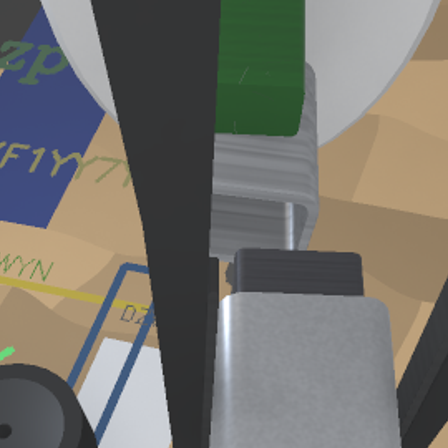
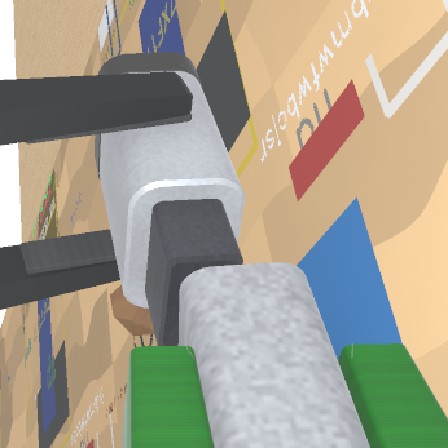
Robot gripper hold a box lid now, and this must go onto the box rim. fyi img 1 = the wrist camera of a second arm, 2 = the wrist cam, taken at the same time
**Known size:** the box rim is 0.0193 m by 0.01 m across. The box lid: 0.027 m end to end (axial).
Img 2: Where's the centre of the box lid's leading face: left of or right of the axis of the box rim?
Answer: Right

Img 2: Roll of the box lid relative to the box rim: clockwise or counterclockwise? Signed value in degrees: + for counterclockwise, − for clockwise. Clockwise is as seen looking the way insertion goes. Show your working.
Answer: Across its leading end, its midline runs from (178, 335) to (299, 327)
Matched to the box rim, that would run from (178, 332) to (298, 330)
So it's rolled about 4° counterclockwise
So: +4

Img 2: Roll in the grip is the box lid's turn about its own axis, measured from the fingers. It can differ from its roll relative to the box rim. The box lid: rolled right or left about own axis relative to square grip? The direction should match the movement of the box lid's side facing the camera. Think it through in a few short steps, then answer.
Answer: Across its leading end, its midline runs from (178, 335) to (299, 327)
Square in the fingers, that would run from (178, 332) to (298, 331)
So it's rolled about 5° left
So: Left

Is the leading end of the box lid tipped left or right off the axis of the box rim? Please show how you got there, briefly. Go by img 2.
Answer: Leading end at (238, 331)
10 mm back along its center line: (258, 404)
If it were straight, that would be at (262, 404)
The difference has a component of 4.1 px left
At about 9.18 px/mm, that's 4.1 / 9.18 = 0.4 mm
Its rear end leans asin(0.4 / 10) = 2° that way, so its leading end points right
So: Right

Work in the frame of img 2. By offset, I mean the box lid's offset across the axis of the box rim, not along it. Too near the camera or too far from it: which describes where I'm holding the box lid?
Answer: Too near the camera.

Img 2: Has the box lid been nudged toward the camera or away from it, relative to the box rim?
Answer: Toward it

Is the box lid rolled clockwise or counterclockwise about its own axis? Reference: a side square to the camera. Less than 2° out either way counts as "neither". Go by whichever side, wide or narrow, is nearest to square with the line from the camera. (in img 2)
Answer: Clockwise
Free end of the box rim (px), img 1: (293, 278)
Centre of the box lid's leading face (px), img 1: (241, 228)
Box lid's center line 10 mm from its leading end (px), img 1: (242, 179)
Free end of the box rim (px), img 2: (199, 306)
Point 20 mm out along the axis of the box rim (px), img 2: (238, 439)
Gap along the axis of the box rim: 11.1 mm
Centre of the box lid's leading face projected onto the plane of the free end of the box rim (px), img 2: (215, 263)
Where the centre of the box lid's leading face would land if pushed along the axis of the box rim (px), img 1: (241, 283)

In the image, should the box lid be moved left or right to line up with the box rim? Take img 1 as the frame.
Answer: Right

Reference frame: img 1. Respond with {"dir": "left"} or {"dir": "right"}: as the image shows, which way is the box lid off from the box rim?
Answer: {"dir": "left"}
